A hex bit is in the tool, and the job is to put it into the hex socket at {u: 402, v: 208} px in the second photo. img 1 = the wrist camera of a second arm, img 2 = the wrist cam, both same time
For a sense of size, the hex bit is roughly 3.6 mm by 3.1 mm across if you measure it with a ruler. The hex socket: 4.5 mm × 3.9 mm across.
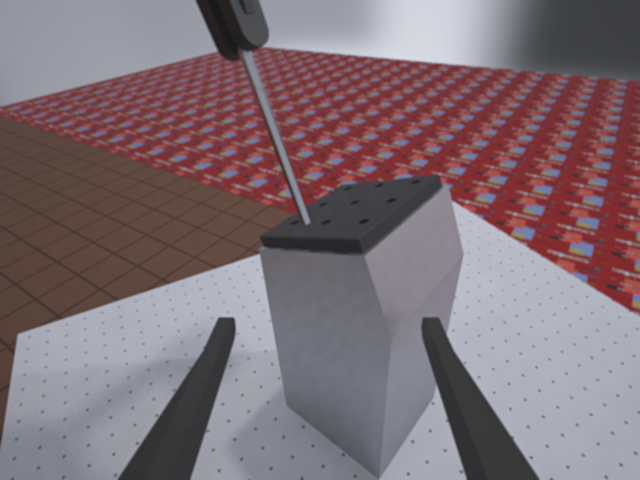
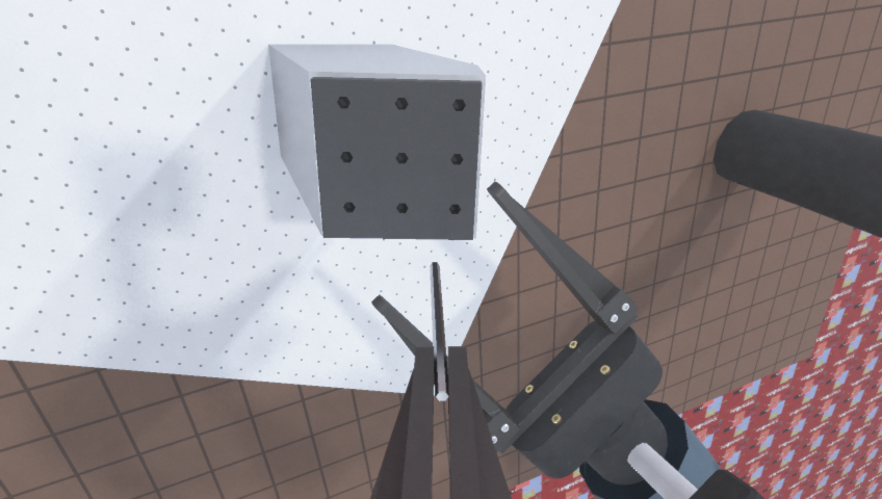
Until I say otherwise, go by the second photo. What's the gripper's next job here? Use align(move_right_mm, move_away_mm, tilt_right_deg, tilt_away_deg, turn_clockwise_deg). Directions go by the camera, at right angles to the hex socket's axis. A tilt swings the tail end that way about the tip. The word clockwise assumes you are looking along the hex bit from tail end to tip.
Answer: align(-12.9, -18.3, -1, 0, 1)
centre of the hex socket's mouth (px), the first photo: (326, 222)
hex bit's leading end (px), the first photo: (307, 223)
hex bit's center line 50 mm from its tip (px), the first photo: (250, 67)
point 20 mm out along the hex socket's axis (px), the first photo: (308, 174)
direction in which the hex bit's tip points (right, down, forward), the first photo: [0.31, 0.88, 0.36]
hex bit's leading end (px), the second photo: (434, 265)
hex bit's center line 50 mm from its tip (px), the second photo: (439, 348)
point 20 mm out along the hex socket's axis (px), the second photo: (399, 230)
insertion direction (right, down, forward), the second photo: [-0.02, -0.43, 0.90]
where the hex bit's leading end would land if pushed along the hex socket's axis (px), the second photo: (434, 255)
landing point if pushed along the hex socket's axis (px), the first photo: (315, 246)
